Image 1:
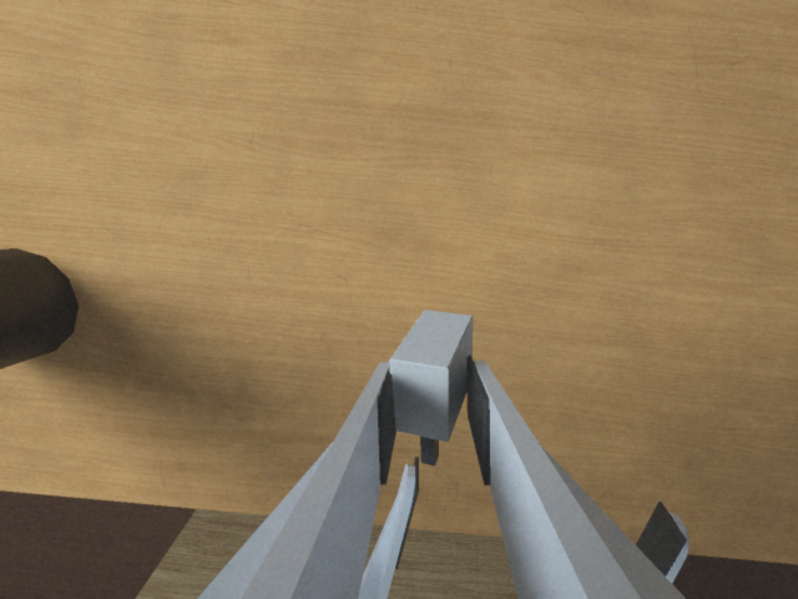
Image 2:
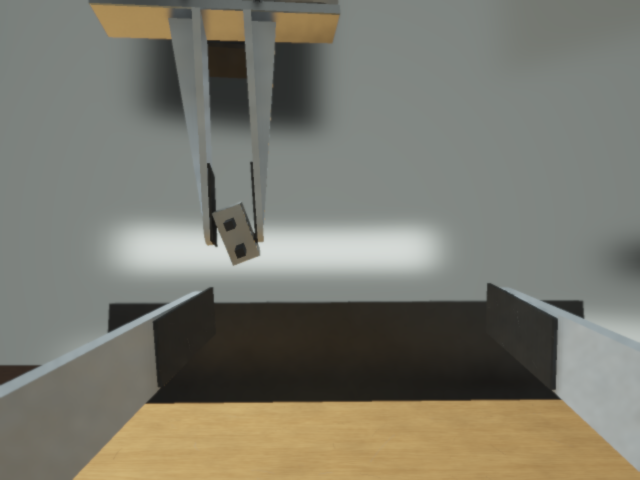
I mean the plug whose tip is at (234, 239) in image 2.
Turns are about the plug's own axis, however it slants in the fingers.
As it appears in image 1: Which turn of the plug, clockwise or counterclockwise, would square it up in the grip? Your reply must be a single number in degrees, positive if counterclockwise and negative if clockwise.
+17.2
